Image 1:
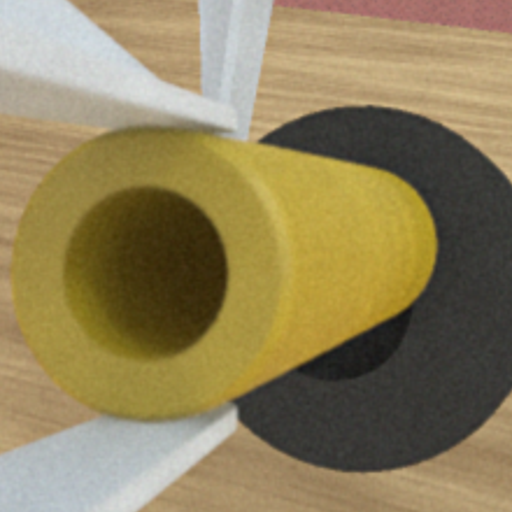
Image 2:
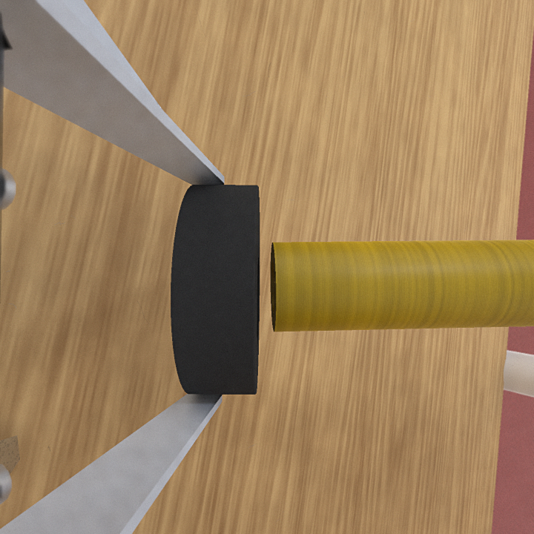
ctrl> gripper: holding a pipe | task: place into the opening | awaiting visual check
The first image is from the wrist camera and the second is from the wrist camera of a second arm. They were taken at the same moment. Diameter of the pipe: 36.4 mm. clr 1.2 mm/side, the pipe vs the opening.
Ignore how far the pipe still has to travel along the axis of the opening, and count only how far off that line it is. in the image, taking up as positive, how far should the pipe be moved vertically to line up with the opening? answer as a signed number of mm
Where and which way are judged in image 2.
-5.7 mm
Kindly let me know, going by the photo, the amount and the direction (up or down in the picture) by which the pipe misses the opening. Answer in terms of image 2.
Up, 5.7 mm
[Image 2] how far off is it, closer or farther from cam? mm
closer, 14.0 mm
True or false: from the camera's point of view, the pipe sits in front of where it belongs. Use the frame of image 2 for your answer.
True
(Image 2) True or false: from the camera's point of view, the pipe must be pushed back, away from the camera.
True
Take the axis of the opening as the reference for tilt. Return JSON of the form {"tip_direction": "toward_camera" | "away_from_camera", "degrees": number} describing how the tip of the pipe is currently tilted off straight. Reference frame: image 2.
{"tip_direction": "toward_camera", "degrees": 2}
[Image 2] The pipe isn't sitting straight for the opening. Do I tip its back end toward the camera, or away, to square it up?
Toward
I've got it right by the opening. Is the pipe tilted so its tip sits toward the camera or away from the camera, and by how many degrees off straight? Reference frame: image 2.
Tip toward the camera, 2°
